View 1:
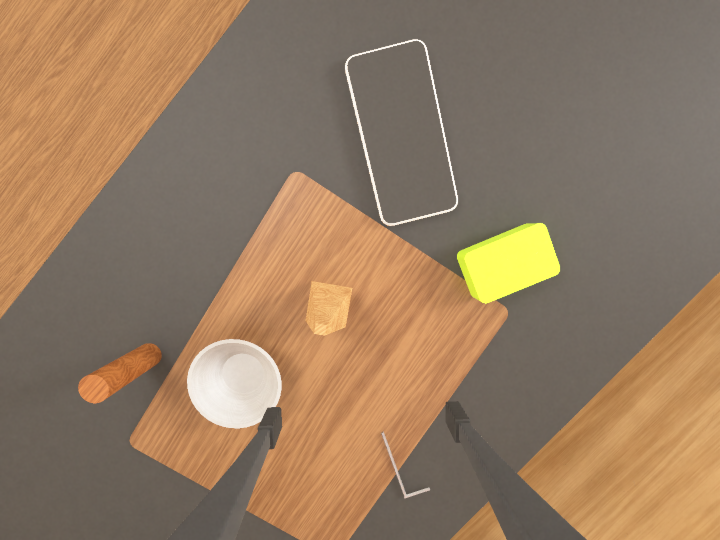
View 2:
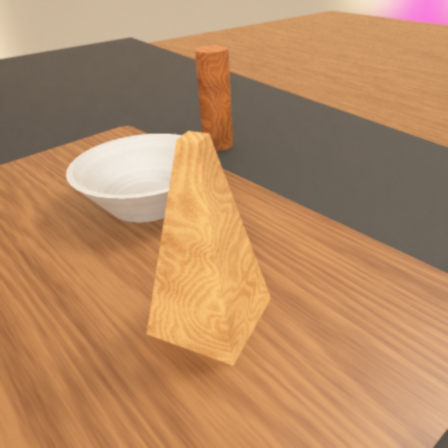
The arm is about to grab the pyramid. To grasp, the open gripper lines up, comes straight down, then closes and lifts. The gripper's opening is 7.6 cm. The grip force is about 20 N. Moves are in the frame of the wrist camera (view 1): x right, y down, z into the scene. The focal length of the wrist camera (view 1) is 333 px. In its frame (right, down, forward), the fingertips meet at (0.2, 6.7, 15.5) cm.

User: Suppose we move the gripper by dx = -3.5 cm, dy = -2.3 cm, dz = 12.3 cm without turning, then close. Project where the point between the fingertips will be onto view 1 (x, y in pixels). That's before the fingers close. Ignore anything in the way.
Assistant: (320, 322)

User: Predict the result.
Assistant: It's held firmly, and lifts cleanly.

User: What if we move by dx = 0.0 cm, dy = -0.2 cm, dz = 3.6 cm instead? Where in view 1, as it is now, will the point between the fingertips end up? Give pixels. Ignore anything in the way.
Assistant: (363, 383)

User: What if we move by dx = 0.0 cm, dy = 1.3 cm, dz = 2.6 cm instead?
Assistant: (362, 416)

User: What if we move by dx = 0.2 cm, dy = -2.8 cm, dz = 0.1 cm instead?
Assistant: (368, 355)

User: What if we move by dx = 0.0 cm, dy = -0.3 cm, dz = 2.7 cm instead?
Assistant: (363, 387)

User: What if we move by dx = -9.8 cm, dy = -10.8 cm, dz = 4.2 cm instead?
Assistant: (197, 201)

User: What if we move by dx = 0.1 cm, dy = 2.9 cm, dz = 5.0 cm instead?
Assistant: (364, 426)

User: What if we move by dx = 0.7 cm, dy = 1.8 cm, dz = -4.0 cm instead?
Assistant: (386, 518)

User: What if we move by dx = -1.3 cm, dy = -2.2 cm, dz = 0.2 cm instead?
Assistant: (336, 365)
